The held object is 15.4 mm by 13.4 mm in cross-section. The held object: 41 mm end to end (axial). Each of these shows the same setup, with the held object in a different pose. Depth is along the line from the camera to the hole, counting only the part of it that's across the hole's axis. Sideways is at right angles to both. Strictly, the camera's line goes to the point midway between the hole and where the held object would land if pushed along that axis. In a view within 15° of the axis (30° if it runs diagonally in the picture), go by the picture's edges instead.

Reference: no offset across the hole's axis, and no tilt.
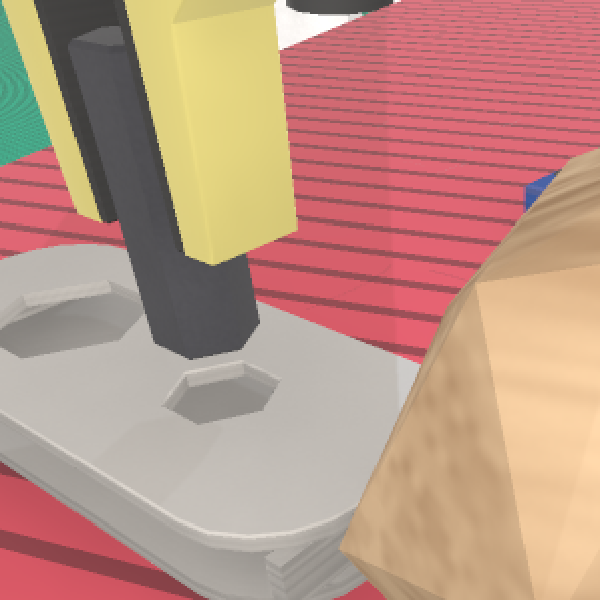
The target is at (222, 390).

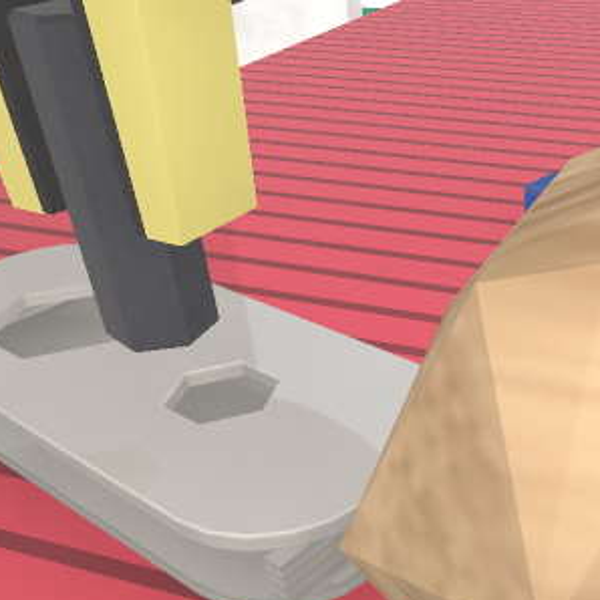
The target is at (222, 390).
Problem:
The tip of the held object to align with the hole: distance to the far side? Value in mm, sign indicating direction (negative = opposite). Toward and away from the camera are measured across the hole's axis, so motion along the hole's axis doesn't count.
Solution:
2.3
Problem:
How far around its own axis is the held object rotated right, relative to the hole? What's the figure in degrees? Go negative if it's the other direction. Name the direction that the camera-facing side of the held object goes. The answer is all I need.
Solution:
-8
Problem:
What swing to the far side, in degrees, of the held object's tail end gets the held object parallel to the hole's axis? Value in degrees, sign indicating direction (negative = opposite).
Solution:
-1
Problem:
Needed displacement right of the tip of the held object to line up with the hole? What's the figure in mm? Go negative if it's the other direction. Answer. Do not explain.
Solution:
5.7

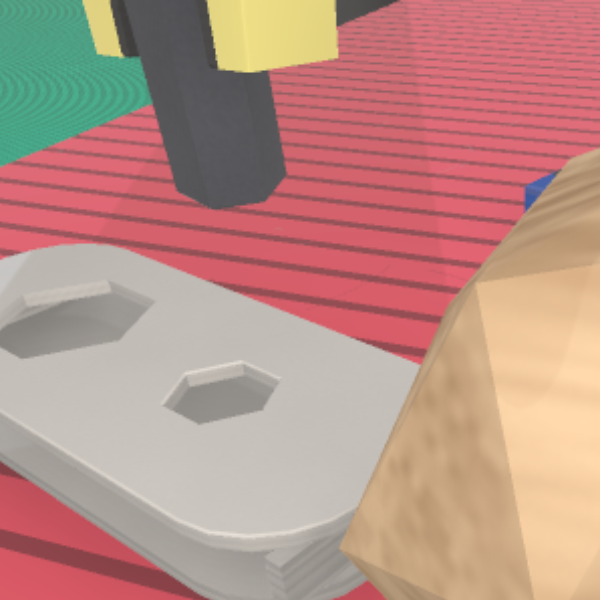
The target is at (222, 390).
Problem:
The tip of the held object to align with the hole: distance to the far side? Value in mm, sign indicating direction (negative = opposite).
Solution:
-6.1
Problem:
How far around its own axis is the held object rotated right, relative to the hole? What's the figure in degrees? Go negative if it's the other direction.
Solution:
-4
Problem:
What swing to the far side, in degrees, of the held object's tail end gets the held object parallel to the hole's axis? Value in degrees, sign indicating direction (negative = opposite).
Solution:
6
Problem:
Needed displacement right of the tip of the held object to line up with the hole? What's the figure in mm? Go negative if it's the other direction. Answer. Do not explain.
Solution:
-7.9

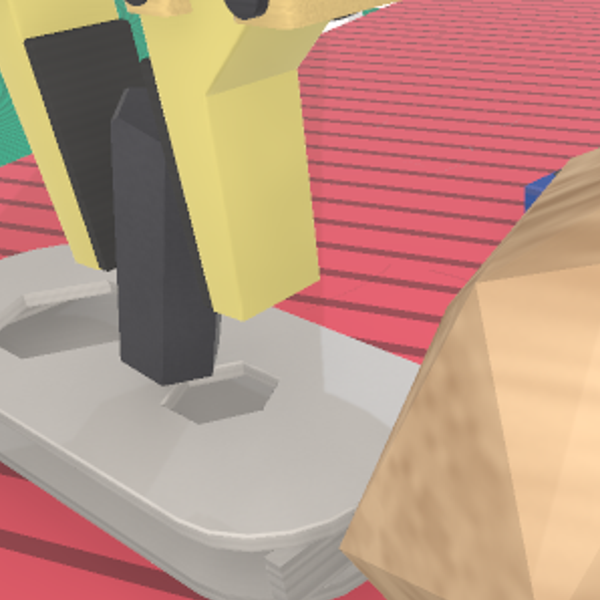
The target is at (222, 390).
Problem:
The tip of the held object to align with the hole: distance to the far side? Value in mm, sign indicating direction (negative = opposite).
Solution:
-6.9
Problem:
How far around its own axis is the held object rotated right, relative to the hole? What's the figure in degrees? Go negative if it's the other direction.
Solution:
12
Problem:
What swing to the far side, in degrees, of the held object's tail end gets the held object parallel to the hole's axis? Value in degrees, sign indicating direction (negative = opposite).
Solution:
18
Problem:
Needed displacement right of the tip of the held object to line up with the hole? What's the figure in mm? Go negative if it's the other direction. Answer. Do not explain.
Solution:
6.0

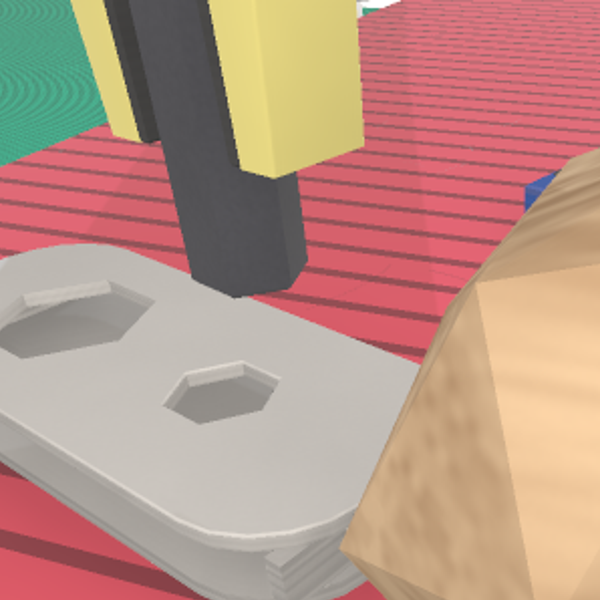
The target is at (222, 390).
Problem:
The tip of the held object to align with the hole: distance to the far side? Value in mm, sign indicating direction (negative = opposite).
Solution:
8.9
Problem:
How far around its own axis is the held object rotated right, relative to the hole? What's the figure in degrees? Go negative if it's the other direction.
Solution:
0
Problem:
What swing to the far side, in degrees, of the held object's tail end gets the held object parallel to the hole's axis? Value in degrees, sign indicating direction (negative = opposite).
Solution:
2
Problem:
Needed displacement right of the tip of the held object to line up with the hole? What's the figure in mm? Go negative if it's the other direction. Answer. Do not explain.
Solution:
-7.6

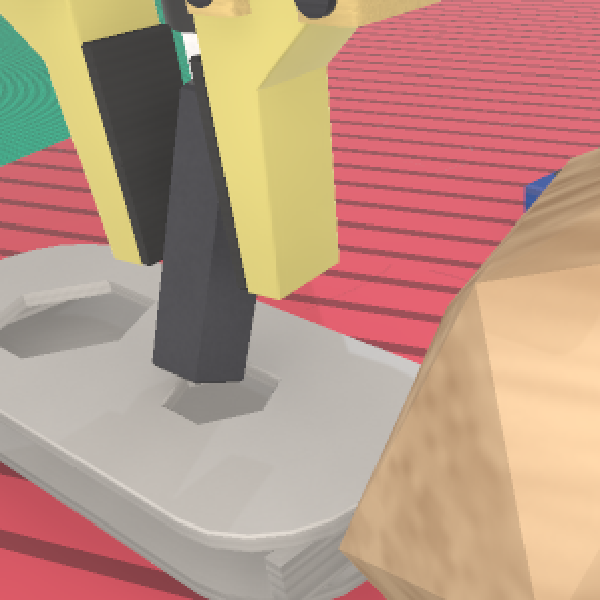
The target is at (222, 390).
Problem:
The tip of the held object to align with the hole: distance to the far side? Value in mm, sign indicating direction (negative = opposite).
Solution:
-4.4
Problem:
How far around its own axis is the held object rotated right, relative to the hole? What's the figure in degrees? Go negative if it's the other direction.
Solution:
17
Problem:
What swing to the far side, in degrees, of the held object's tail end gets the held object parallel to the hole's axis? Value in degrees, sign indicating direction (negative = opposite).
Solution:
-5
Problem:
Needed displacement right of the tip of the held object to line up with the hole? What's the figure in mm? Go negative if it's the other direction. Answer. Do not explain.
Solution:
2.3

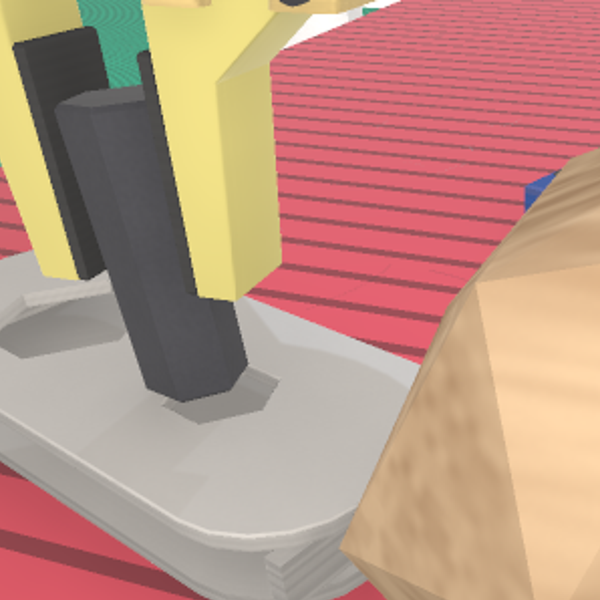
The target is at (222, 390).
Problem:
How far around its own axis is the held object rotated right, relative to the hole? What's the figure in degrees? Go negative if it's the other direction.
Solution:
2
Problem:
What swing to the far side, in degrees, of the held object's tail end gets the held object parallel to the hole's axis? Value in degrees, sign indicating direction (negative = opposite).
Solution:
-4
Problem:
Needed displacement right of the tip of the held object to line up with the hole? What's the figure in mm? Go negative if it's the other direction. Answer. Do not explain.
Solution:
2.9

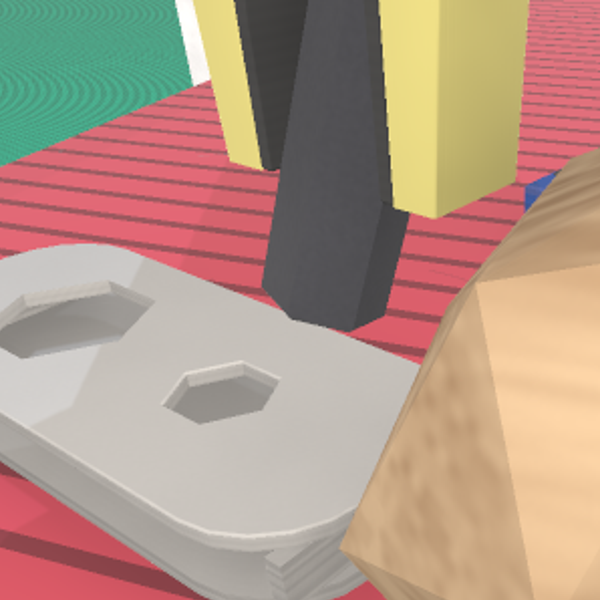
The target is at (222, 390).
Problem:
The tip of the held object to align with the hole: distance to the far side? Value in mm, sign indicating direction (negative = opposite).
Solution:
20.9
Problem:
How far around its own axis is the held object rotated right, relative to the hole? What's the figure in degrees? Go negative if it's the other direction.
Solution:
-18
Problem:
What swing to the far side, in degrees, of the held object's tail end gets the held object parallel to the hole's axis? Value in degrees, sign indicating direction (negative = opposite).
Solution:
0
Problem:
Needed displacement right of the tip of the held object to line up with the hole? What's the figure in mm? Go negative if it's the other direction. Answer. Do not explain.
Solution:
-15.6
